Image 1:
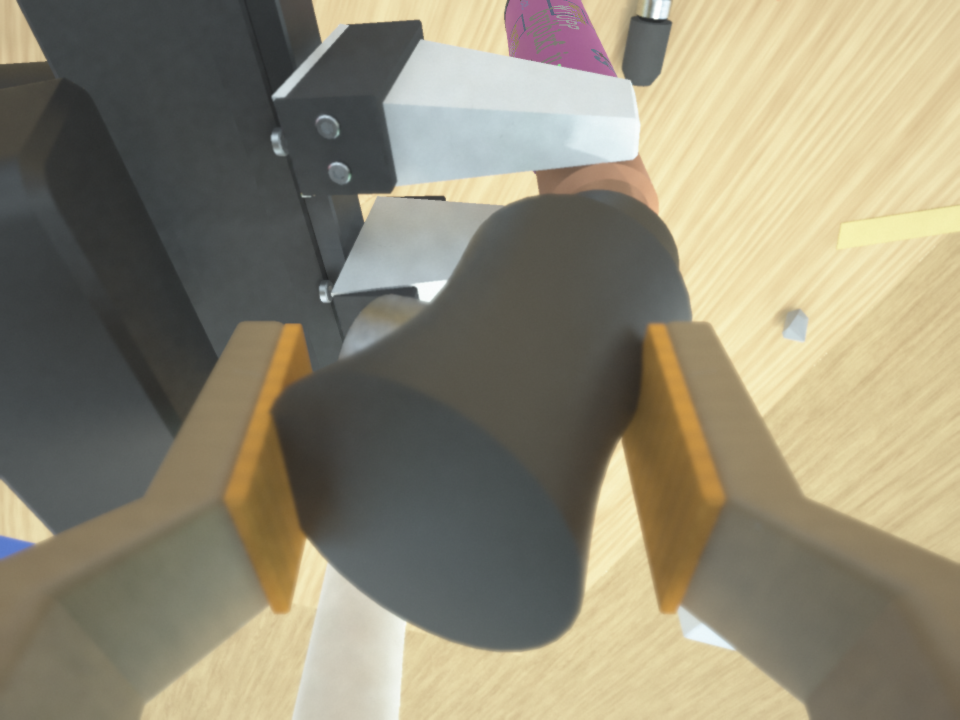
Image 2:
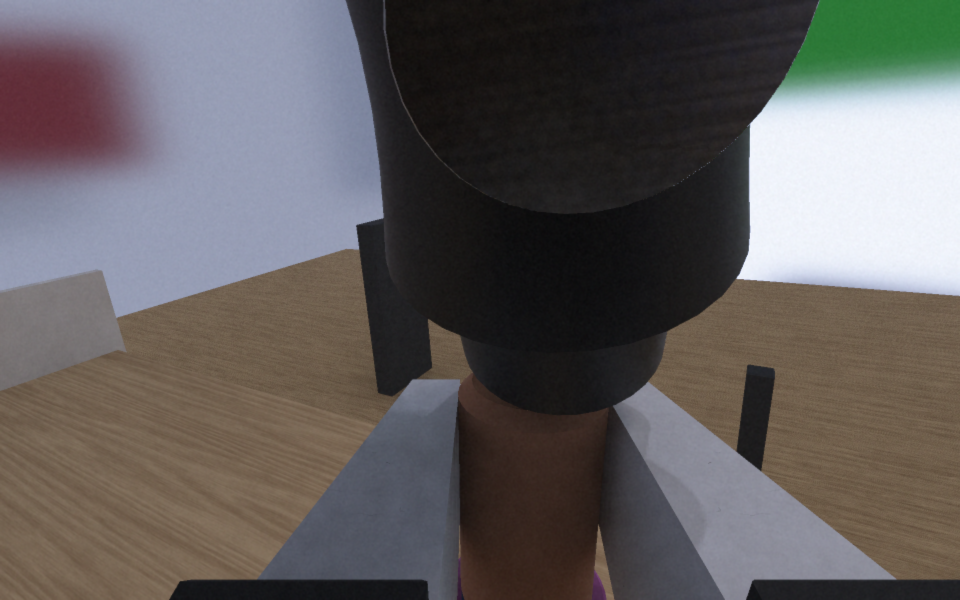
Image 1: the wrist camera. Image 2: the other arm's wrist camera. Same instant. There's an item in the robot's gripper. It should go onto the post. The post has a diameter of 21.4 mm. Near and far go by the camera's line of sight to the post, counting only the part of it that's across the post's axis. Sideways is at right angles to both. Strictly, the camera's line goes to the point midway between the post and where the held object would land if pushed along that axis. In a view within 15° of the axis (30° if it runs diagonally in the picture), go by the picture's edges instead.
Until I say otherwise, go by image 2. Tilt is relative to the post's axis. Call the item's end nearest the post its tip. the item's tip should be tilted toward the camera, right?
yes

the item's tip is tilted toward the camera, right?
no

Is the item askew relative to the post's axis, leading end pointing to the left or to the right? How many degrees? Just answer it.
right, 4°

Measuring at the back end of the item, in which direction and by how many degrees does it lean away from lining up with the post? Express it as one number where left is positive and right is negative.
+4°
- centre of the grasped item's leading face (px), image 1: (603, 261)
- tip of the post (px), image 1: (602, 222)
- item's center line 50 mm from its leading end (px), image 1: (478, 431)
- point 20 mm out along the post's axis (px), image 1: (620, 286)
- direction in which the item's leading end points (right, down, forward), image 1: [0.45, -0.52, 0.73]
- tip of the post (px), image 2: (532, 379)
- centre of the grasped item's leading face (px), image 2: (560, 331)
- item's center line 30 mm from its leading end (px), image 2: (552, 119)
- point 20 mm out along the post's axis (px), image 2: (537, 240)
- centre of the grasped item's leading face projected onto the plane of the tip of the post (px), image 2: (557, 382)
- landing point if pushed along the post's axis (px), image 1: (597, 238)

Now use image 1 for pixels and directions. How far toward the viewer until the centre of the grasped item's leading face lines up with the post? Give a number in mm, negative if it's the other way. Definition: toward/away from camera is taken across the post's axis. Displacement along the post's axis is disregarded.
+3.1

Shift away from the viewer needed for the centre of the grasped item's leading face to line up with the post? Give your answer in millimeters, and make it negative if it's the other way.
-3.1

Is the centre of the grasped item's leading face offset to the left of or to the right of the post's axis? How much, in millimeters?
left, 1.7 mm

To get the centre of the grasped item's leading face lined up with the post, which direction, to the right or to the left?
right
